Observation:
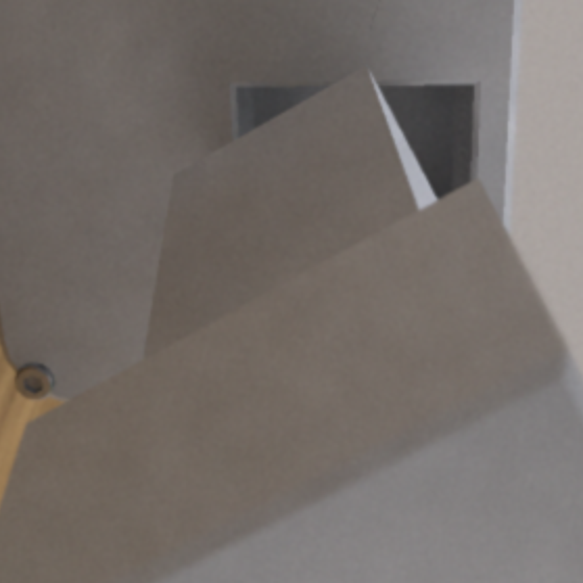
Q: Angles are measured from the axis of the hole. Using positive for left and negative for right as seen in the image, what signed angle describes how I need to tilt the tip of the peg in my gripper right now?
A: -4°
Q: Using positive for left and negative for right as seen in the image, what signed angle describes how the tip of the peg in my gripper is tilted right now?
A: 4°
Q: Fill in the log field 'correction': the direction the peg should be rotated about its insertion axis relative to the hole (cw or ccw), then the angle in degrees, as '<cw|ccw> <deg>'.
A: cw 28
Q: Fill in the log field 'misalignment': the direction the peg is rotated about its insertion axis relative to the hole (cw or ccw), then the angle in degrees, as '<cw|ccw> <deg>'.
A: ccw 28
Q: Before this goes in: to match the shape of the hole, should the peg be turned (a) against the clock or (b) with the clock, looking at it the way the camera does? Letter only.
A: b
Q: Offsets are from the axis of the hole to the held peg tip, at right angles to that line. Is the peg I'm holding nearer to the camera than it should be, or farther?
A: It's nearer than it should be.
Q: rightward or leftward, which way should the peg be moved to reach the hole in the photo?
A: rightward
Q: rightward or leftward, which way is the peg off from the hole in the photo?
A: leftward
